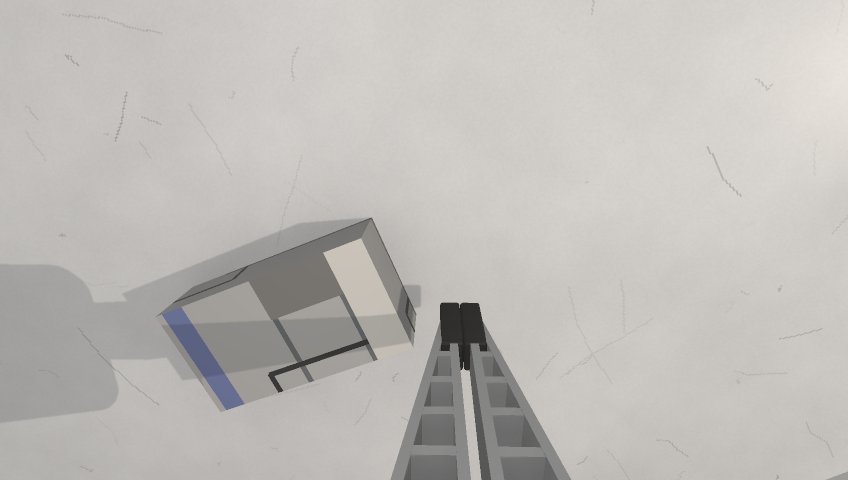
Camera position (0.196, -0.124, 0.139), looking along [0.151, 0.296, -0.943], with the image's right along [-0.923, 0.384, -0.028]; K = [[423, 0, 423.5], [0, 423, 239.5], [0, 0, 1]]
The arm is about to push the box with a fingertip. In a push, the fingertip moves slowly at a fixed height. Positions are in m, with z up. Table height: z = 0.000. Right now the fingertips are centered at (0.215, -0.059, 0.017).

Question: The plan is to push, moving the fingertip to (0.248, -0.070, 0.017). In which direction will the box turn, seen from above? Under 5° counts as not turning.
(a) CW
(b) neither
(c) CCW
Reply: b

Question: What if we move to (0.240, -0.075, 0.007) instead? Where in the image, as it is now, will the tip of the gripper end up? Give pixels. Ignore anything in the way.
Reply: (373, 284)

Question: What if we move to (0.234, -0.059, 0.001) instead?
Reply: (408, 308)

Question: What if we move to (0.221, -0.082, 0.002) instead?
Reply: (416, 240)
